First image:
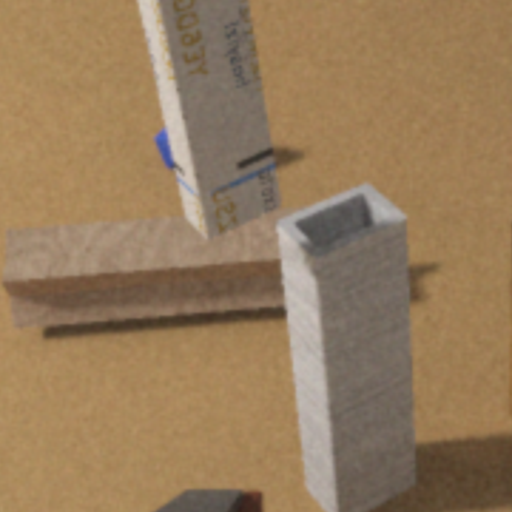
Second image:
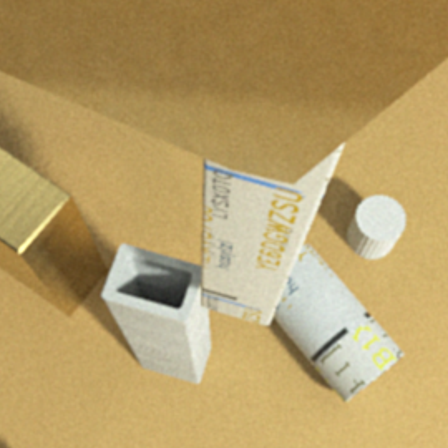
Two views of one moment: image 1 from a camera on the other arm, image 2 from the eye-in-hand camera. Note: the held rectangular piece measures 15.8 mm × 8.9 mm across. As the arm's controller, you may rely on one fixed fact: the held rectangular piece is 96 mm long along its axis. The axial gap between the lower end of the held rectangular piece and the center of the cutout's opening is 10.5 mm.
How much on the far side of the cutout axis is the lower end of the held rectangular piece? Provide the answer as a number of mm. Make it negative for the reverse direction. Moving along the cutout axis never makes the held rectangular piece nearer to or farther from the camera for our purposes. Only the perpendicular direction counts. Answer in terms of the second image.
-10.3

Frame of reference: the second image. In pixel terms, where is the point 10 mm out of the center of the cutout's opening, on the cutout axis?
(149, 266)

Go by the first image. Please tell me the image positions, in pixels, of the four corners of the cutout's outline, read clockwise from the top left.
(291, 223), (363, 192), (391, 216), (318, 248)

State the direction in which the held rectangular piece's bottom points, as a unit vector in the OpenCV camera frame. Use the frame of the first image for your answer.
[0.04, 0.78, 0.63]

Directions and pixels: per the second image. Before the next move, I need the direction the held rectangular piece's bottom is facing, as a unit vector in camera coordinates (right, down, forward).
[-0.08, 0.27, 0.96]

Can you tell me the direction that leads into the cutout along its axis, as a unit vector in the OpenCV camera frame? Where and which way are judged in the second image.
[-0.04, 0.29, 0.96]

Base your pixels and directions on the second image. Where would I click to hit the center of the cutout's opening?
(153, 282)

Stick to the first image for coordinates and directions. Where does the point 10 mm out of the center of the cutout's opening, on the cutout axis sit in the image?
(338, 178)

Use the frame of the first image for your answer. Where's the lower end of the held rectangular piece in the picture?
(234, 213)

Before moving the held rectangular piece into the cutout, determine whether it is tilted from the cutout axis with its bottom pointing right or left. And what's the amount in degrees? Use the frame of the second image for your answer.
Left, 2 degrees

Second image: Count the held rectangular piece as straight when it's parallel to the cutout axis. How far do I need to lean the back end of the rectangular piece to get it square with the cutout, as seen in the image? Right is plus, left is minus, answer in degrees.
-2°

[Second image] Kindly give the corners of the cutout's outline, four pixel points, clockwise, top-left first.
(127, 254), (193, 272), (181, 310), (113, 291)

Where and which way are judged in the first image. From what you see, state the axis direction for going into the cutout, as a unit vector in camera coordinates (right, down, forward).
[0.00, 0.79, 0.61]

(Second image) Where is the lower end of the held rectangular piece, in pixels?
(239, 298)

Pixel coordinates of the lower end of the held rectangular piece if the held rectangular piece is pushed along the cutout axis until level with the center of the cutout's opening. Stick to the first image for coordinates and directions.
(240, 257)

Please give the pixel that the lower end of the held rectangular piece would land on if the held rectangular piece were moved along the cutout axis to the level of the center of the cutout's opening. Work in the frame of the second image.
(238, 312)

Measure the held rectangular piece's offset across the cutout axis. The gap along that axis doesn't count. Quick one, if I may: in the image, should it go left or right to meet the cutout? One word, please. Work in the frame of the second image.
left

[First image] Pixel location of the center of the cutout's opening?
(341, 219)

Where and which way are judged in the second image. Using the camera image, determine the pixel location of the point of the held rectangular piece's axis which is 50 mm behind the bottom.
(261, 197)

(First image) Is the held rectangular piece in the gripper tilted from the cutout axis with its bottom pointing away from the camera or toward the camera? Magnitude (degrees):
Away, 1 degree

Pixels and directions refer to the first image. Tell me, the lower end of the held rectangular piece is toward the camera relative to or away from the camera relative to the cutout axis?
Toward
